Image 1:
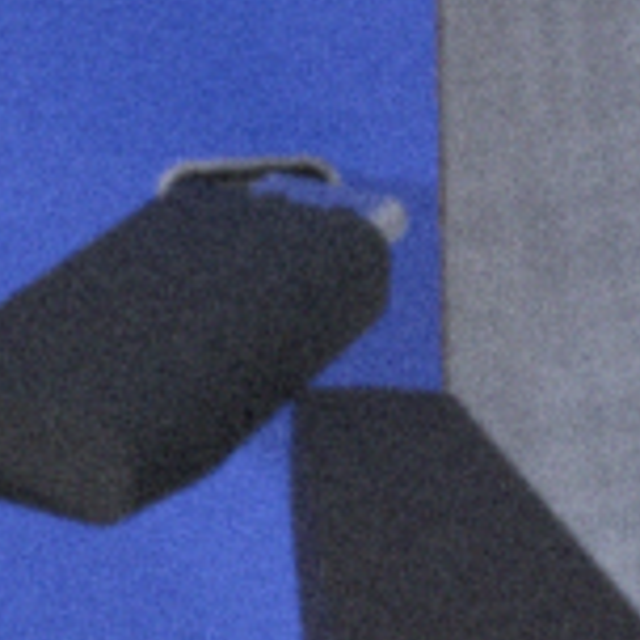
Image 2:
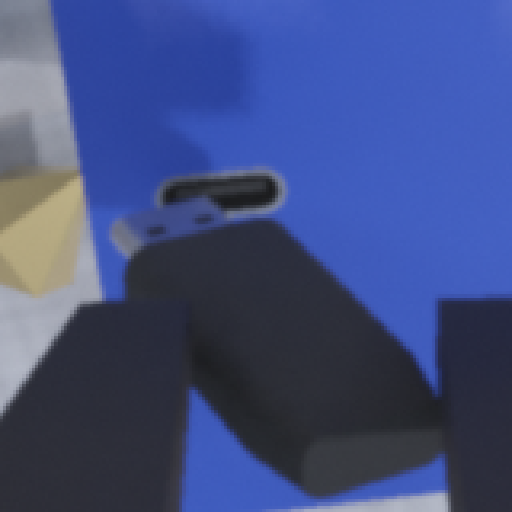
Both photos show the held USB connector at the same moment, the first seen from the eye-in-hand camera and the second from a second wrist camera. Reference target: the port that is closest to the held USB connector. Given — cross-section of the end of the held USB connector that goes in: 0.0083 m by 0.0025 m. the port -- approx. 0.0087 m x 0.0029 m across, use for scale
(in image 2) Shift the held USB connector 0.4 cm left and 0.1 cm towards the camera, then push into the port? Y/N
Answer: No. That move goes the wrong way. Tilt the held USB connector's tail end 25° left, pivoting on its leading end. Turn it 5° counterclockwise, as seen from its tail end. Move the held USB connector 0.4 cm right and 0.1 cm towards the camera. Then push it straight in.
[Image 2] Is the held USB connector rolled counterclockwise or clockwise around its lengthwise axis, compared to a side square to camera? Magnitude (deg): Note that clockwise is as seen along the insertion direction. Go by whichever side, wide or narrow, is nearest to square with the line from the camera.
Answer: Clockwise, 34°
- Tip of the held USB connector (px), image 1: (332, 206)
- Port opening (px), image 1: (248, 192)
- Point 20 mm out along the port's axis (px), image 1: (246, 362)
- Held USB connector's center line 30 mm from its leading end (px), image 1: (47, 431)
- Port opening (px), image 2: (220, 194)
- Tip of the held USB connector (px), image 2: (162, 220)
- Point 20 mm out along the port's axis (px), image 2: (224, 335)
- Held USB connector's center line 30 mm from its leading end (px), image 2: (358, 431)
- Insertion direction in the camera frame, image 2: [-0.14, -0.51, 0.85]
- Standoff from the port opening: 0.3 cm
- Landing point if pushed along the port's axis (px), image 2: (162, 202)
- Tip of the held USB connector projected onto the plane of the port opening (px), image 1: (331, 186)
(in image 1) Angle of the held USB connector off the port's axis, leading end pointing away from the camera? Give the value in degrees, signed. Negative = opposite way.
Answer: 4
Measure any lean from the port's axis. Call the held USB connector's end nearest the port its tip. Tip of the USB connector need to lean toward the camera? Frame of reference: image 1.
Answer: Yes
